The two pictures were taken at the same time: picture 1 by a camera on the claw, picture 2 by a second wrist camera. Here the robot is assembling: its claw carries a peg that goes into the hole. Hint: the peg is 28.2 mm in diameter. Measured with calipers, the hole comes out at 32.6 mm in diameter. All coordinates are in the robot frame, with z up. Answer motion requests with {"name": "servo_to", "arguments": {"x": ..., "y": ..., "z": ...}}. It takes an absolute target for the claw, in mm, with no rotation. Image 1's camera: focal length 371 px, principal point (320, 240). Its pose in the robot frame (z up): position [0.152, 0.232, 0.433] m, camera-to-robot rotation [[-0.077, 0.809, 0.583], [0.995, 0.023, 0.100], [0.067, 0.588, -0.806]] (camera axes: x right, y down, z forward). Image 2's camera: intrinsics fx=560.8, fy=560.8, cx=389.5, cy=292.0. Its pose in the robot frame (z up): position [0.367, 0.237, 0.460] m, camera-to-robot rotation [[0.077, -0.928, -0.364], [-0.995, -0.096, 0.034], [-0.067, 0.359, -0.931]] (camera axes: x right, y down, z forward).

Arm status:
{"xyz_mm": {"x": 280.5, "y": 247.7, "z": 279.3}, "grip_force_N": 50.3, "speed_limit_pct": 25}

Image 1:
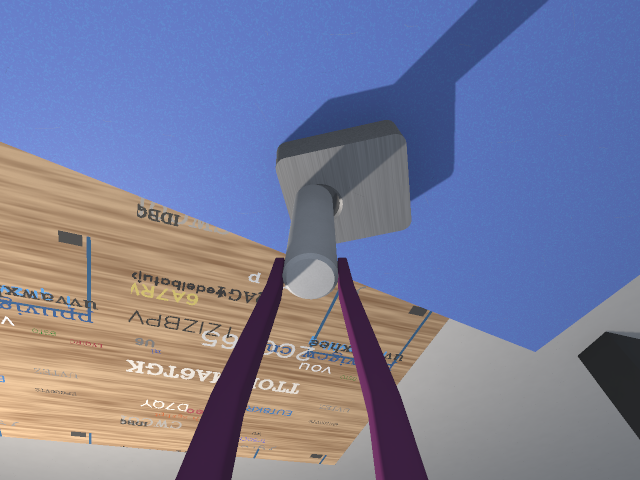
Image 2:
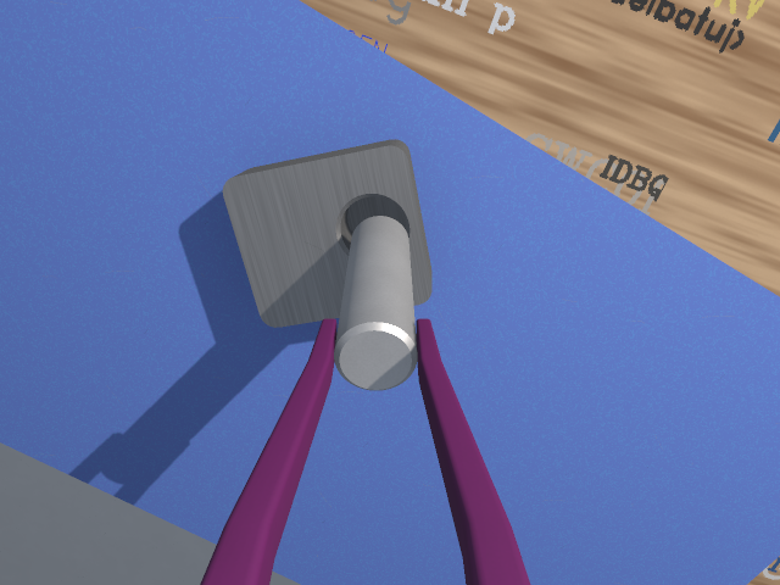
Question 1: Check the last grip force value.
50.3 N
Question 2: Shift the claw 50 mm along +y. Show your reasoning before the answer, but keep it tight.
Now at {"x": 280.5, "y": 247.7, "z": 279.3}
Move by {"x": 0.0, "y": 50.0, "z": 0.0}
x: 280.5 + 0.0 = 280.5
y: 247.7 + 50.0 = 297.7
z: 279.3 + 0.0 = 279.3
=> {"name": "servo_to", "arguments": {"x": 280.5, "y": 297.7, "z": 279.3}}
